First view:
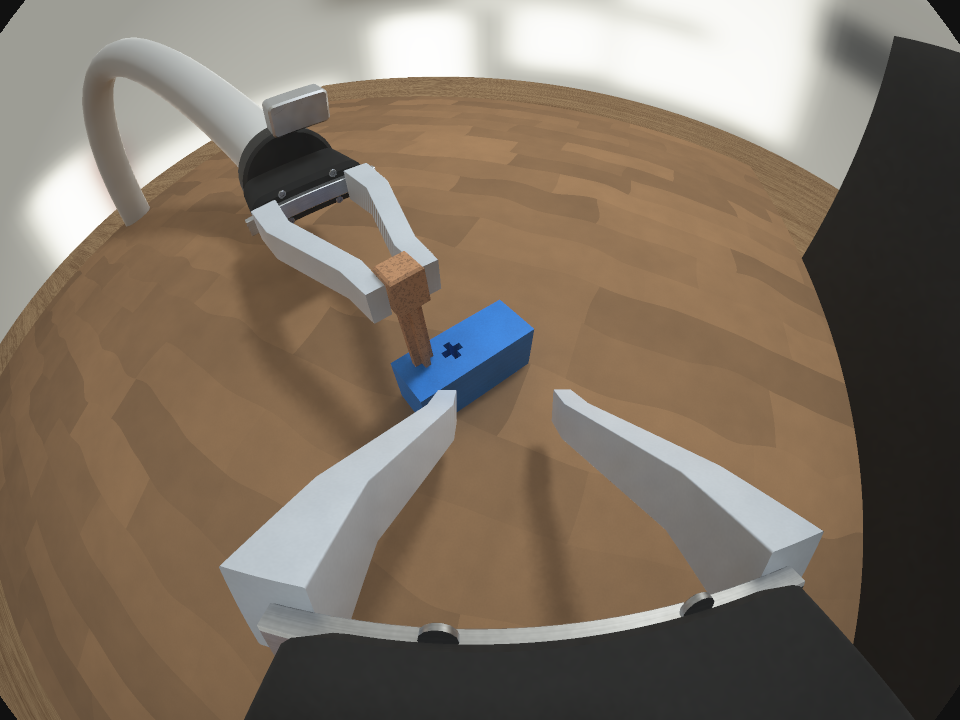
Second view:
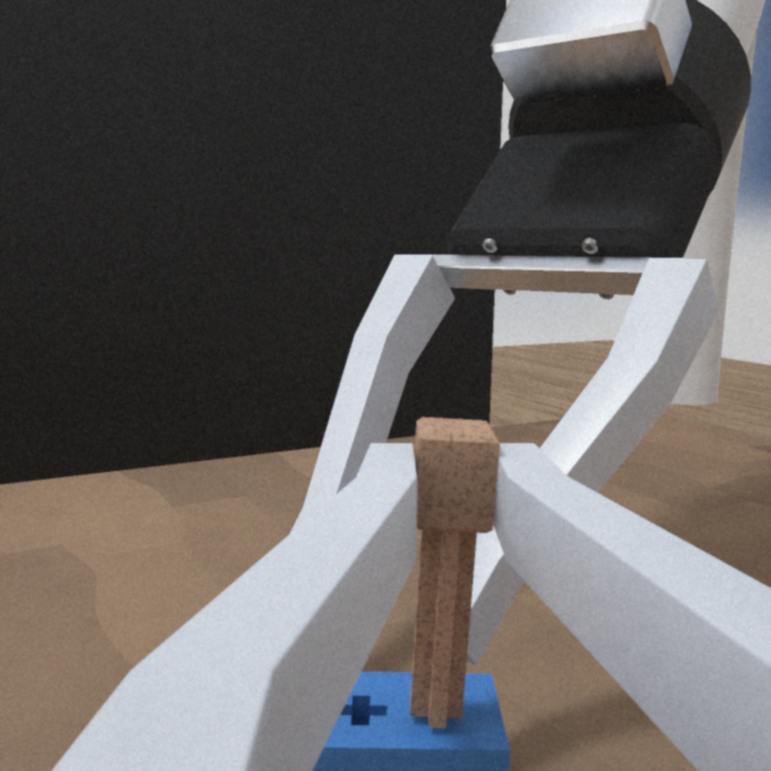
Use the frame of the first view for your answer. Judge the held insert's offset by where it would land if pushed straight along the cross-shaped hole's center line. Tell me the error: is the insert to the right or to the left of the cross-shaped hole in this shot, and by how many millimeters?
To the left, 15 millimeters
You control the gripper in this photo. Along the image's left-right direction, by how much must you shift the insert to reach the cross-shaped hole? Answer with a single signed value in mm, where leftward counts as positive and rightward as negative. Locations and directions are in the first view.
-15 mm
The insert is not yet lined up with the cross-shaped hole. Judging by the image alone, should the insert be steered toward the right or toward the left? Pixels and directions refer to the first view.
Toward the right
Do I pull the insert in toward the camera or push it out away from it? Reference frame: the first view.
Push it out away from the camera, 4 mm.
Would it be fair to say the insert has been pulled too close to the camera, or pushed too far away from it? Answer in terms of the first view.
pulled
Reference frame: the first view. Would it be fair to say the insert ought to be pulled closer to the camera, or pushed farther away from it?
pushed
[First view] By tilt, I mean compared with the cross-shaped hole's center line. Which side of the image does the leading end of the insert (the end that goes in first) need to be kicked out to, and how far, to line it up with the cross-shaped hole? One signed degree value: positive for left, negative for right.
2°
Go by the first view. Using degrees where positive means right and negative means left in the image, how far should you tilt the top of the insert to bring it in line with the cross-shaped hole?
2°
